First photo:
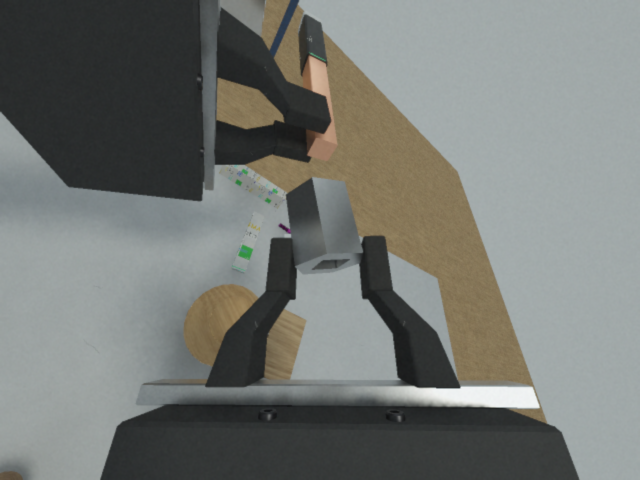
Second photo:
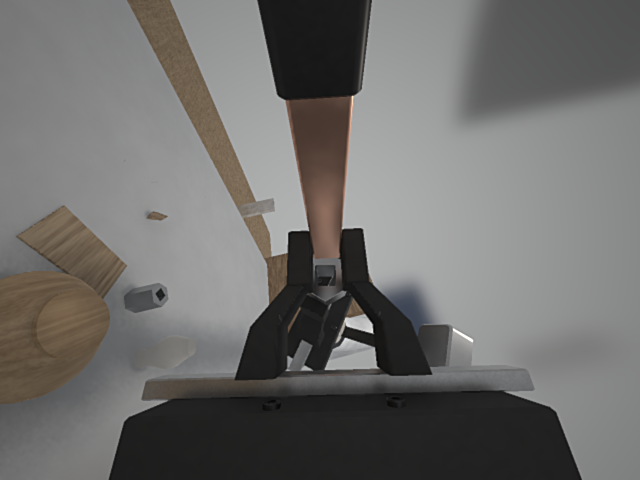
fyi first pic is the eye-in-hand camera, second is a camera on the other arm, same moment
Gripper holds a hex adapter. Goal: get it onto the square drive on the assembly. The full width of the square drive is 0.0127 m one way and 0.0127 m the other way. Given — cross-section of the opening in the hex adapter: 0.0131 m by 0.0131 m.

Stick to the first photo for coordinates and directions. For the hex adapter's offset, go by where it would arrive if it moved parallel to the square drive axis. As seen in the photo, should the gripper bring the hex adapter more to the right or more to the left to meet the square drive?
It should bring it more to the right.
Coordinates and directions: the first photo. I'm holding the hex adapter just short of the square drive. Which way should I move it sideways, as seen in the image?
Right.
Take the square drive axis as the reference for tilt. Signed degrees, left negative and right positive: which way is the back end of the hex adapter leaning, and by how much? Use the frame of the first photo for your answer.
+5°
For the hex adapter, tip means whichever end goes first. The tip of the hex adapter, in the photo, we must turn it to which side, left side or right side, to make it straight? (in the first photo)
right
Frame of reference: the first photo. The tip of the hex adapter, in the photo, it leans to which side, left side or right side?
left
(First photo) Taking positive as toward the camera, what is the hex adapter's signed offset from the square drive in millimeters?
+1 mm
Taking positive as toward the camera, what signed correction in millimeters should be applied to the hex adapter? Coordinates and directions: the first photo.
-1 mm
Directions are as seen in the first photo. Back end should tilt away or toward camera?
toward
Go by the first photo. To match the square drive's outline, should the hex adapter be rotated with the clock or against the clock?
with
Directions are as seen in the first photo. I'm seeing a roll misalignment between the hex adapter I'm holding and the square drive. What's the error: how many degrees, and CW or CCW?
2° CCW
